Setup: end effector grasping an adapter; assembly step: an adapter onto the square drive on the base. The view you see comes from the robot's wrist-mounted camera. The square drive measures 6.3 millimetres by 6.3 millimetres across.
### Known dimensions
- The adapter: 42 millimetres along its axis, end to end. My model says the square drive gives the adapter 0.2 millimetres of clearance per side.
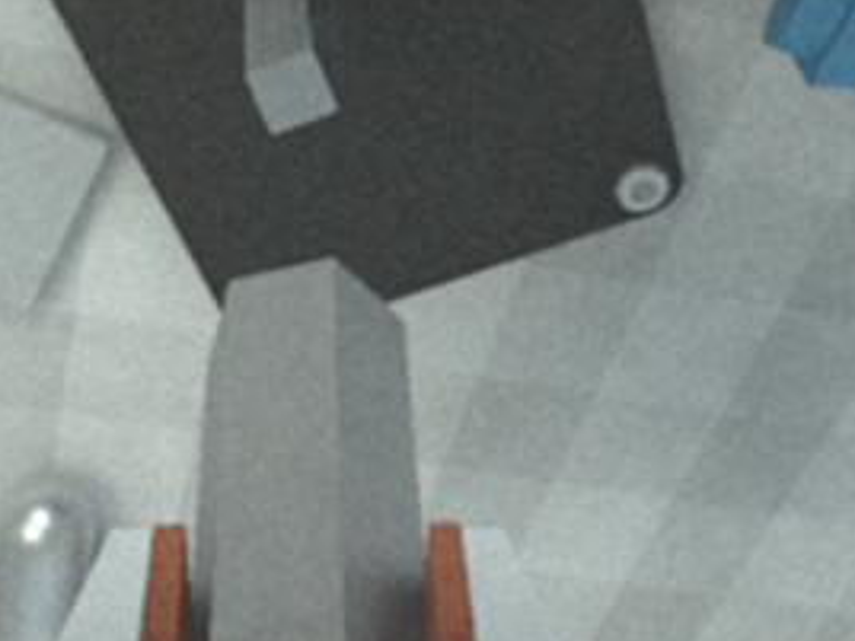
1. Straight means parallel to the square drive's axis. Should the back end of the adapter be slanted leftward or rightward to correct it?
It should be slanted rightward.
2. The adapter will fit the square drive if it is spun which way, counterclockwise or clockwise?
counterclockwise
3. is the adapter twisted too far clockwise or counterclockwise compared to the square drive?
clockwise
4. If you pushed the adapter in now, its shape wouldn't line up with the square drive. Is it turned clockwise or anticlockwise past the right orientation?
It's turned clockwise past it.
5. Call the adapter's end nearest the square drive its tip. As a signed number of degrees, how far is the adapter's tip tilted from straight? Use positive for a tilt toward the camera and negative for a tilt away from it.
-3°
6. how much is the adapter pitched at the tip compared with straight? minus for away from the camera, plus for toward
-3°
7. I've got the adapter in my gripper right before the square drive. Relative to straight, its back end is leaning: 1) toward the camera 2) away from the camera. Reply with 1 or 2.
1
